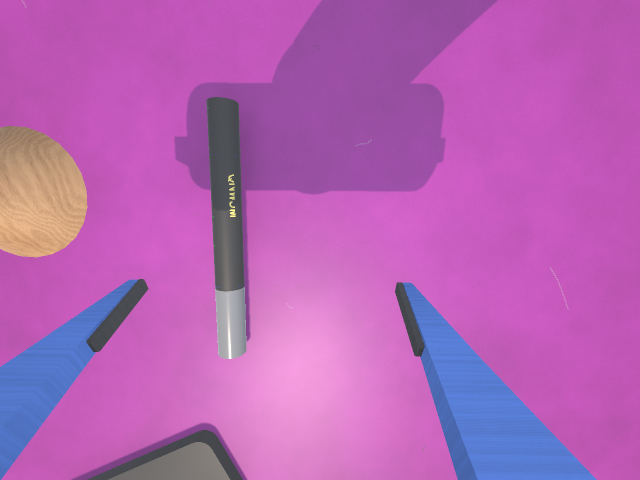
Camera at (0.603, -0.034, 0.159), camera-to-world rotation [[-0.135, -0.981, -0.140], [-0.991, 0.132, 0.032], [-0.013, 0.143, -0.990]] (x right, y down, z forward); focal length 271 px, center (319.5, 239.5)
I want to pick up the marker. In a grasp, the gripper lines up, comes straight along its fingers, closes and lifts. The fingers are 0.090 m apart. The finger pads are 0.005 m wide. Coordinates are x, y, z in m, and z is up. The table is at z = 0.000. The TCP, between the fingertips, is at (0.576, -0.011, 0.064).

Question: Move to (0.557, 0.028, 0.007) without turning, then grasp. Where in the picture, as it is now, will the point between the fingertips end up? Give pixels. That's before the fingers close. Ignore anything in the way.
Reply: (229, 294)

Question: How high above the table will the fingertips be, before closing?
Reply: 0.007 m

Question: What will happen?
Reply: It's held firmly, and lifts cleanly.
